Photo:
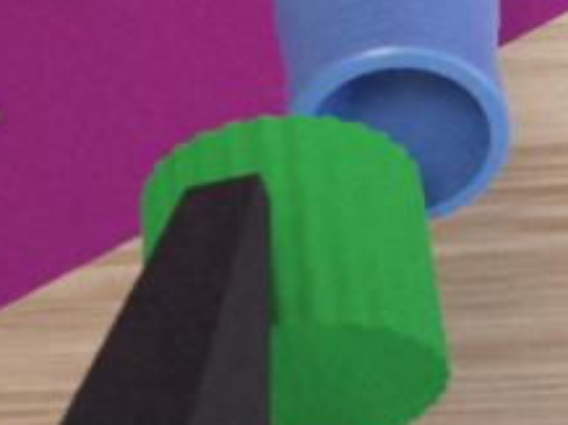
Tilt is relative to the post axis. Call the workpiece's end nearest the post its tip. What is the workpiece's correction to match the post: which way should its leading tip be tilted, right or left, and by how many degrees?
Right, 4.0 degrees

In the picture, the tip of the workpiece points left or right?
left

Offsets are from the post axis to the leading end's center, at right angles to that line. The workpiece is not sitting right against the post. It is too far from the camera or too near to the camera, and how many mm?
Too far from the camera, by 3 mm.

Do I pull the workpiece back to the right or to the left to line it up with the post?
right

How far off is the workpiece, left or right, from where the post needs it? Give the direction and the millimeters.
16 mm left

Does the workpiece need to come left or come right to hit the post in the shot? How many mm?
Right, 16 mm

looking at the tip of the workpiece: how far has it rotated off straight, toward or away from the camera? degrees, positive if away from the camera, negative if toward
-16.9°

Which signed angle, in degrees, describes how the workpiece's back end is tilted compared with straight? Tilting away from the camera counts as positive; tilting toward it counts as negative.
+16.9°

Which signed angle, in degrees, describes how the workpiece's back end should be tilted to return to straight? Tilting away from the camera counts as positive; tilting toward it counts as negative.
-16.9°
